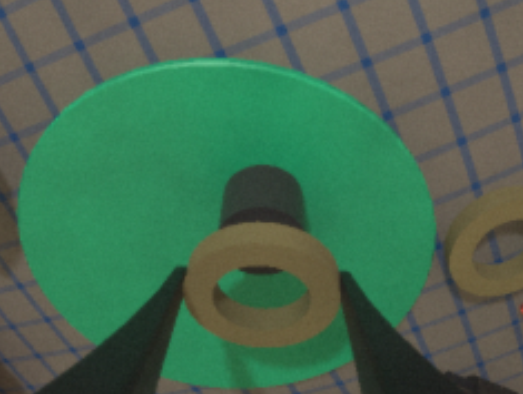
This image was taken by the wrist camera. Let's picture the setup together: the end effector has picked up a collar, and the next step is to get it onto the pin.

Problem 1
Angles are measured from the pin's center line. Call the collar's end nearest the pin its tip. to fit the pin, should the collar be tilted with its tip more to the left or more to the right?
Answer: left
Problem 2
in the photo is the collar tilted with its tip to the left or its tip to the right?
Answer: right
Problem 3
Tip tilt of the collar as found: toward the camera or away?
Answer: As found, the tip is tilted 3° toward the camera.
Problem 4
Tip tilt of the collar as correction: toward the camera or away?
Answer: As correction, the tip should be tilted 3° away from the camera.
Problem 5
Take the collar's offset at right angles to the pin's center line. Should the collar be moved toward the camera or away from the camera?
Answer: toward the camera
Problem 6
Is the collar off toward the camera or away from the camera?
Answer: away from the camera
